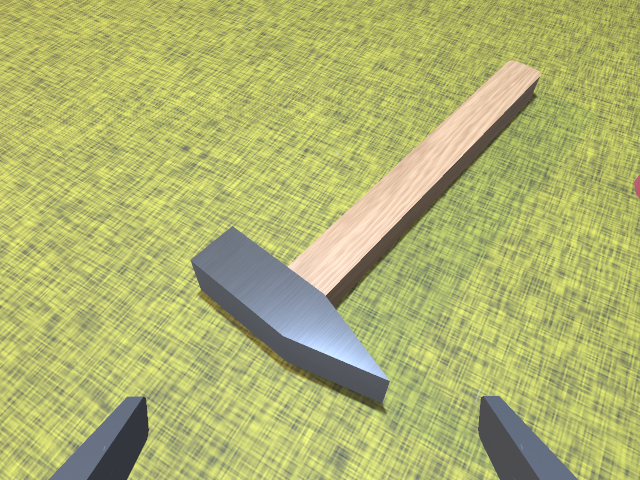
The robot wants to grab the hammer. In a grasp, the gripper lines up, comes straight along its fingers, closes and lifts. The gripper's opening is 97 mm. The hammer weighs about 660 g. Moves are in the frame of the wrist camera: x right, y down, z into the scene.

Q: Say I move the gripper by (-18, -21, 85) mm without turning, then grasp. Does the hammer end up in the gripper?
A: No.

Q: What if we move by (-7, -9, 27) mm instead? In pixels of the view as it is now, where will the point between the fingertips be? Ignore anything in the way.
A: (295, 361)

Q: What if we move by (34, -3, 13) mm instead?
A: (420, 391)

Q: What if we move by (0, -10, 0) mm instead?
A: (314, 378)

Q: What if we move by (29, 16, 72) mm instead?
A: (382, 392)

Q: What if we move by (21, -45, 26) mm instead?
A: (375, 257)

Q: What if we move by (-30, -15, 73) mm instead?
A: (247, 321)
